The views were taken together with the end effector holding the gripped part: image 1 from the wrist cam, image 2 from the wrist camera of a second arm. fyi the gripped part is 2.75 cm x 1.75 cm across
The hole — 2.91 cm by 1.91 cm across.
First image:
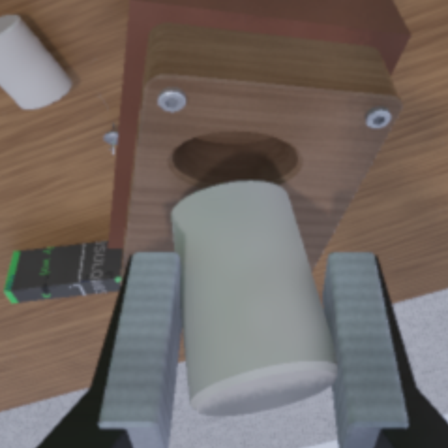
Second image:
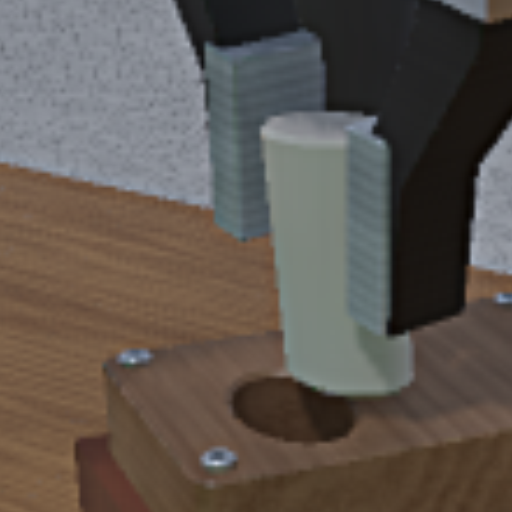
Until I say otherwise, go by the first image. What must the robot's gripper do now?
Swing the gripped part's tail end 5° left, pivoting on its tip. Turn it 12° clockwise, as seen from its tail end. Shift the gripped part 2.4 mm right and 10.0 mm to the near side. Then slide it straight in.
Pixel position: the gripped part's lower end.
[229, 203]
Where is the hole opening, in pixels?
[236, 163]
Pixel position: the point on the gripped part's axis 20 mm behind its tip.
[245, 282]
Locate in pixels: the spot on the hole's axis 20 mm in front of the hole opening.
[245, 242]
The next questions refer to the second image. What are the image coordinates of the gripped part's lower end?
[349, 375]
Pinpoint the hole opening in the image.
[292, 404]
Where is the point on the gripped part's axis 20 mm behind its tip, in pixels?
[338, 258]
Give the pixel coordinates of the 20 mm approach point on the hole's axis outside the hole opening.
[289, 289]
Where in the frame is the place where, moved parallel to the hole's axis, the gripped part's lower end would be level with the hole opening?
[349, 394]
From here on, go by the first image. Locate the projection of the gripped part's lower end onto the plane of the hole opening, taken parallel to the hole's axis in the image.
[228, 191]
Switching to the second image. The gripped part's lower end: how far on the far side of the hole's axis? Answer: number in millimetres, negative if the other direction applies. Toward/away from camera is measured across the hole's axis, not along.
4.0
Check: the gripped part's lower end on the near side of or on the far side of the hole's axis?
far side
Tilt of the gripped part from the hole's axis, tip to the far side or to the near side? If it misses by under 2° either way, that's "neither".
near side
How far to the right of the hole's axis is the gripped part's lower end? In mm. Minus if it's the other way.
9.5
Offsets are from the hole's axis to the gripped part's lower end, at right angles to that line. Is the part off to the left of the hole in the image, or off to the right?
It's off to the right.
